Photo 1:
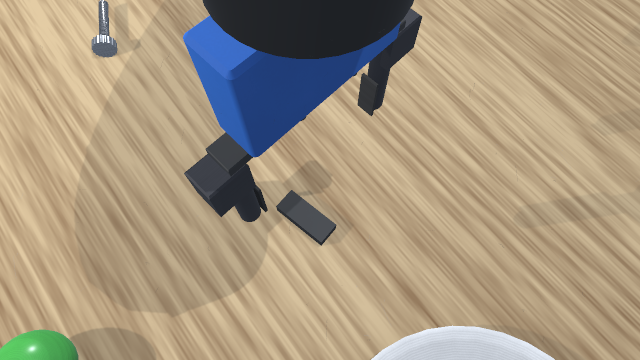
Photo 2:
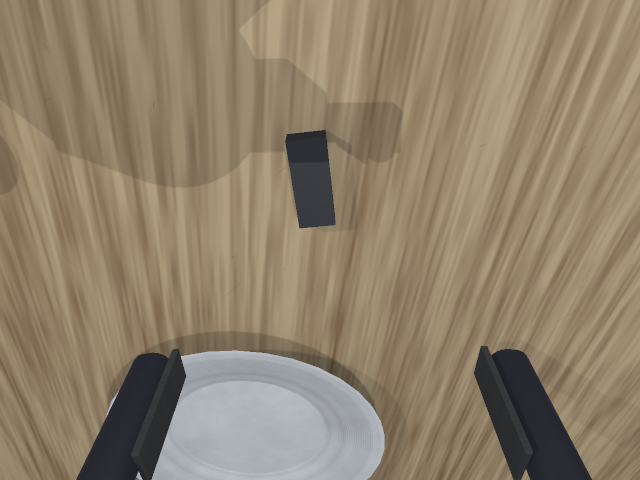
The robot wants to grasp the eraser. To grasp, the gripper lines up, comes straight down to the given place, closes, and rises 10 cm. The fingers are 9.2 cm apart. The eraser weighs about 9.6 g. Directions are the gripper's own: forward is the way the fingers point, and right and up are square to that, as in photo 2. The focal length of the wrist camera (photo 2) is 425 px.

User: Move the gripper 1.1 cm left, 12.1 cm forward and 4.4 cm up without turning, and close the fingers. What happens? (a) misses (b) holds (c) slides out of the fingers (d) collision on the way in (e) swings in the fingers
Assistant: a

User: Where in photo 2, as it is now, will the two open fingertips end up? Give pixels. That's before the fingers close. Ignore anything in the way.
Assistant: (211, 112) and (396, 108)

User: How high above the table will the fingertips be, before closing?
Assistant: 0.6 cm

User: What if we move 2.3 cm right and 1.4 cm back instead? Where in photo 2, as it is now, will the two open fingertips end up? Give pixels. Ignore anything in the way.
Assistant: (248, 398) and (571, 395)

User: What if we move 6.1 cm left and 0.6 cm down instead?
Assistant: (0, 375) and (282, 373)
